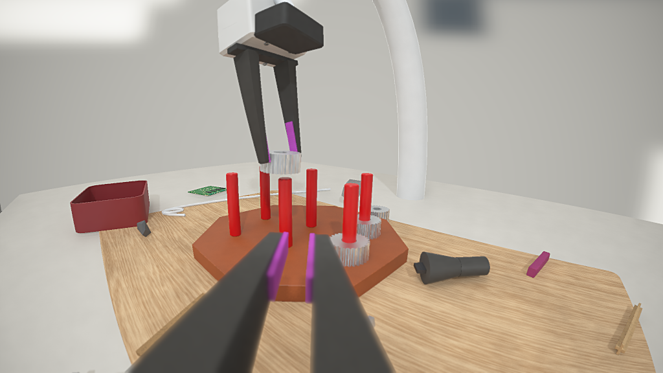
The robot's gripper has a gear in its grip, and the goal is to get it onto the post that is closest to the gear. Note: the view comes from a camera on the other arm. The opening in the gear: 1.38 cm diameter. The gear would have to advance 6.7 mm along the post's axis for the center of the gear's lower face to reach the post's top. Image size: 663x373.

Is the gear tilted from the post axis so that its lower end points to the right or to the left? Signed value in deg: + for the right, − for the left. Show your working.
Lower end at [280, 170]
10 mm back along its center line: [280, 160]
If it were straight, that would be at [280, 160]
The difference has a component of 0.5 px to the right
At about 1.08 px/mm, that's 0.5 / 1.08 = 0.5 mm
Its back end leans asin(0.5 / 10) = 3° that way, so its lower end points to the left
So: -3
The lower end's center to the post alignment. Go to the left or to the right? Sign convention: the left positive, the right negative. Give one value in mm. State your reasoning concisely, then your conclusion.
Lower end at [280, 170], post at [285, 178]
Gap along the axis ≈ 6.7 mm
Pushed straight on, it lands at [280, 177]
Its miss has a component of 4.9 px to the left
Scale that way ≈ 1.07 px/mm
Offset = 4.9 / 1.07 = 4.6 mm
So: -4.6
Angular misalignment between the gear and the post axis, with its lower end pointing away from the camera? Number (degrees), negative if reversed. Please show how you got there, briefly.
If it were straight, the gear would be seen about 81° from end-on
It's seen about 80° from end-on
Its back end leans 81 - 80 = 1° nearer to the camera, so its lower end points further from the camera
So: 1
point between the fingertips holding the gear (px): [281, 160]
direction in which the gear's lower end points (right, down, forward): [-0.08, 0.97, 0.22]
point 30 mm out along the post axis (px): [285, 145]
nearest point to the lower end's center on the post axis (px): [285, 170]
